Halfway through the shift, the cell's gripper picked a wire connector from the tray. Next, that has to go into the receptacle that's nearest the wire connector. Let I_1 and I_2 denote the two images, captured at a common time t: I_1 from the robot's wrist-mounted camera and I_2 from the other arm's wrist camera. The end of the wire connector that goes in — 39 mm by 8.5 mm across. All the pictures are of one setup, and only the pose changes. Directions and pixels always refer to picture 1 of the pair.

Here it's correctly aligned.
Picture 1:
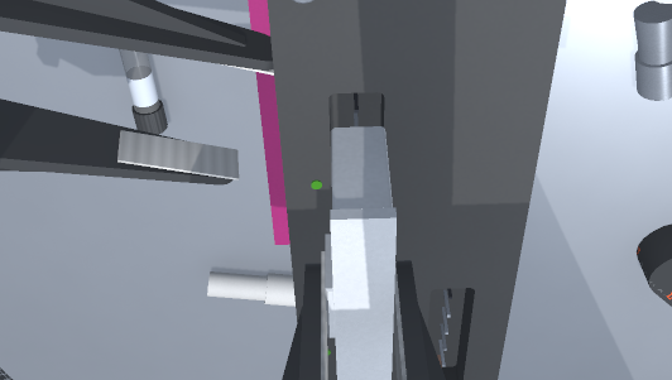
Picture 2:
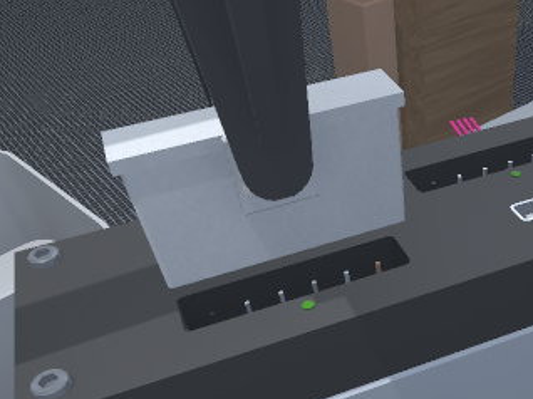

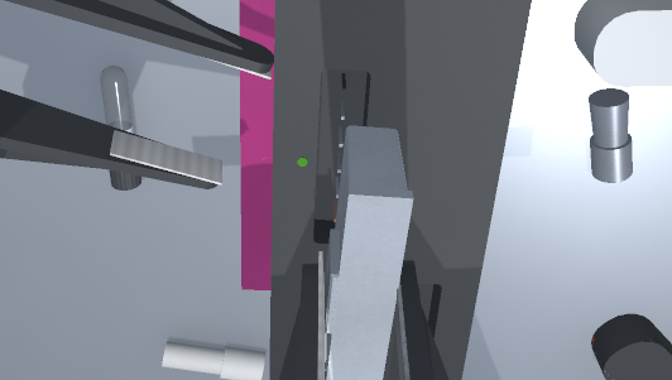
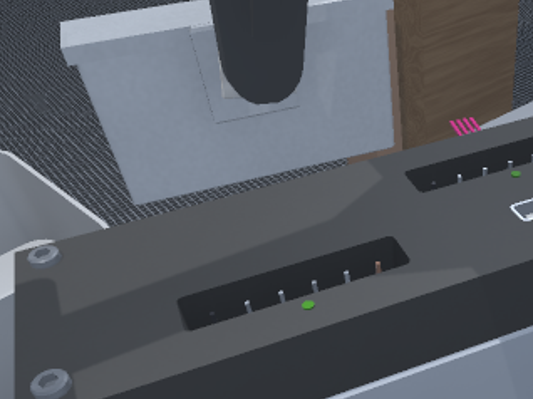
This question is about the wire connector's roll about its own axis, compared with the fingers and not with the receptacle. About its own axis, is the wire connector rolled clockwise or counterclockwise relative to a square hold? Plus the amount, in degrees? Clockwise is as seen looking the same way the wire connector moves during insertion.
7° clockwise
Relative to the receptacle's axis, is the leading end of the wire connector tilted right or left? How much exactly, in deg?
1° right
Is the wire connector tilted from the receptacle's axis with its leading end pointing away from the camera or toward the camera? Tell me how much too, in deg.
1° toward
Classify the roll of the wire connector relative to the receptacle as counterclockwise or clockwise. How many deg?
2° clockwise
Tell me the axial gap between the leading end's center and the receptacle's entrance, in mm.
20.7

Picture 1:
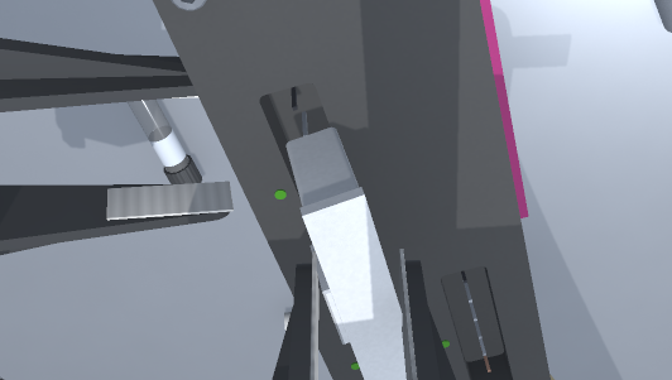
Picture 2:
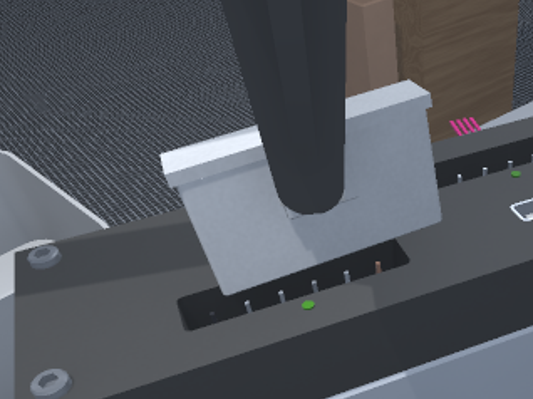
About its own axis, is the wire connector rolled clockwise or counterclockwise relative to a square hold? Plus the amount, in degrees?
14° counterclockwise
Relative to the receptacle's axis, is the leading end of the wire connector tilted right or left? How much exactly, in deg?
7° left
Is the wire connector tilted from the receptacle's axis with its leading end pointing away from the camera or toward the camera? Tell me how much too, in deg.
5° away
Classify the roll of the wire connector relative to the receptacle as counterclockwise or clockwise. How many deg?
1° clockwise
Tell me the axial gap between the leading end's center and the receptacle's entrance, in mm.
3.6

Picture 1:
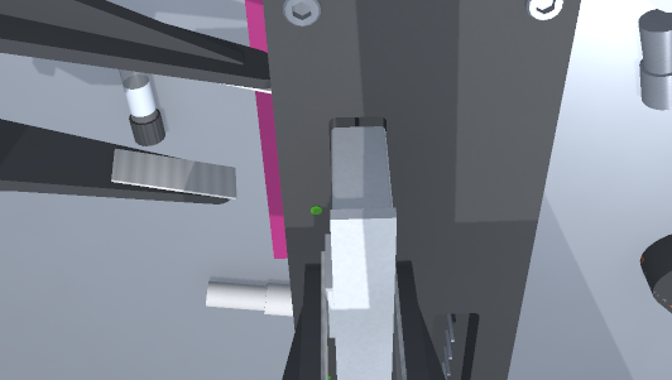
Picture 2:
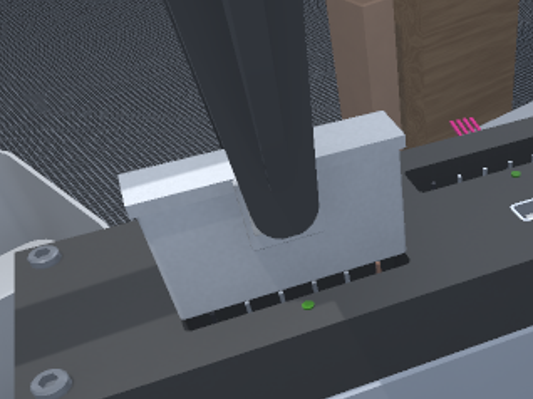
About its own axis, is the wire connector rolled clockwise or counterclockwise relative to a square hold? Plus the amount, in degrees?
0°
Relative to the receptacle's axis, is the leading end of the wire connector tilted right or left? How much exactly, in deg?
0°
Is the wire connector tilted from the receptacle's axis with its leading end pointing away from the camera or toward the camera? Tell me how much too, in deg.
0°
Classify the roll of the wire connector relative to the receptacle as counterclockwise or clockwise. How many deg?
0°
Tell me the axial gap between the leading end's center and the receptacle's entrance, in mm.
2.0

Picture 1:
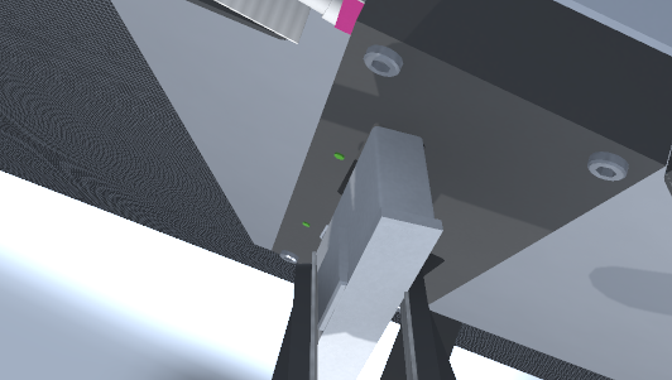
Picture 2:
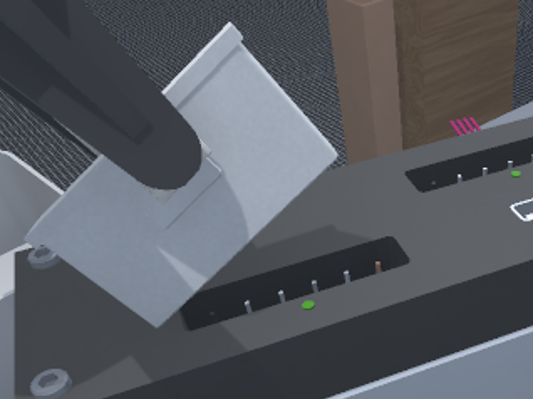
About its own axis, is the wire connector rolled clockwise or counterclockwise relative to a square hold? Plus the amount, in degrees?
20° clockwise
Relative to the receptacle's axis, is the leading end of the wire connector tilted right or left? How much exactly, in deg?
18° left
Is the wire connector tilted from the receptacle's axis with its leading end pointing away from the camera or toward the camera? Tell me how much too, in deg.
30° away
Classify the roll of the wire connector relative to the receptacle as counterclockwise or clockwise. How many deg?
3° clockwise
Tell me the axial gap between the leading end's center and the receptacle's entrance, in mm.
11.2
